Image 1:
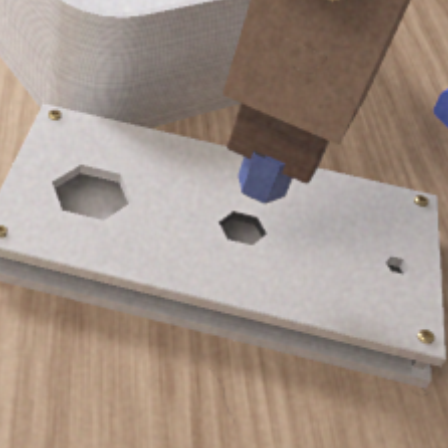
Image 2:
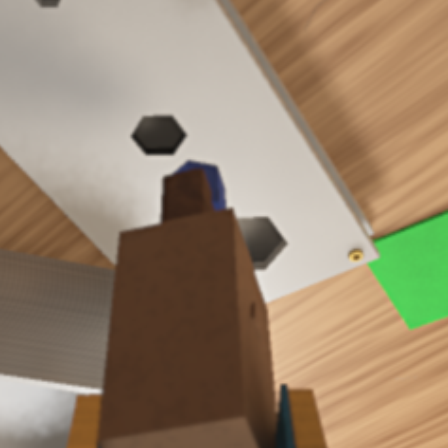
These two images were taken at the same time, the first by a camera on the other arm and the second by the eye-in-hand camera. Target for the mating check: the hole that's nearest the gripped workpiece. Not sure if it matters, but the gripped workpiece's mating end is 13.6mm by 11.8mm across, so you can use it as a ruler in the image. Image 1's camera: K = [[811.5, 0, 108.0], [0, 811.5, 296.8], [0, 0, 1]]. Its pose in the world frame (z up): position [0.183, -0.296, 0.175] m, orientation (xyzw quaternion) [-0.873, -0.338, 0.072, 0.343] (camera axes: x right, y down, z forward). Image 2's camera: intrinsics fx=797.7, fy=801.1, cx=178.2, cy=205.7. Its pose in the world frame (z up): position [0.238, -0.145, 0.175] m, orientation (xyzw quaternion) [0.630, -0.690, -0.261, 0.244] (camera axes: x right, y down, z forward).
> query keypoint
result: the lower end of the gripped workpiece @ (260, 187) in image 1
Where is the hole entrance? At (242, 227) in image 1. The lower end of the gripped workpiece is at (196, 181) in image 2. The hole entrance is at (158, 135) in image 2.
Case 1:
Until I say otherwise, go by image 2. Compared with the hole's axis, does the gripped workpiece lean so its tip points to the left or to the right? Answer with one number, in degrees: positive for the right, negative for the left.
1

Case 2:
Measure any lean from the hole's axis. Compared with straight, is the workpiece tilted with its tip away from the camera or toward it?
It's tilted with its tip away from the camera.

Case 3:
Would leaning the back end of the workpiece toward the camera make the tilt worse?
Yes

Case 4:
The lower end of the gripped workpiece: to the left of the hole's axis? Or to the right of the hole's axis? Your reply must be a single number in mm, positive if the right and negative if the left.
8.8

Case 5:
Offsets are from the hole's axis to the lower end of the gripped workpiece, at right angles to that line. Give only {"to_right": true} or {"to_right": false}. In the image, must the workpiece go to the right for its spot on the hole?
{"to_right": false}

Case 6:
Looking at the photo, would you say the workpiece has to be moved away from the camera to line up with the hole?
Yes

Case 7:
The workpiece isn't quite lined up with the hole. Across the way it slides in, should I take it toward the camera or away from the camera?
away

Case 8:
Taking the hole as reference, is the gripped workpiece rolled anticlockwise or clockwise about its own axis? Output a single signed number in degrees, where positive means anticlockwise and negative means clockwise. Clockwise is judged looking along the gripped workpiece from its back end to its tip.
-15

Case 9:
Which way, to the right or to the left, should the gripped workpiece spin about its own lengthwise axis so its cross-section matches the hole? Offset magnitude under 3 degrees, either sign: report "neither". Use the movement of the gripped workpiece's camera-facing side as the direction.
left
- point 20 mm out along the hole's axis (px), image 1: (259, 175)
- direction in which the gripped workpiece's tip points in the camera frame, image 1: [-0.14, 0.64, 0.75]
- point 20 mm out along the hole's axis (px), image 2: (158, 187)
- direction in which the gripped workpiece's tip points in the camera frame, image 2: [0.02, -0.65, 0.76]
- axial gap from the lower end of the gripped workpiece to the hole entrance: 24.8 mm
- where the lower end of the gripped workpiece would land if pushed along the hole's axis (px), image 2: (194, 116)
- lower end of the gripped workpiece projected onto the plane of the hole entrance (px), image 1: (239, 252)
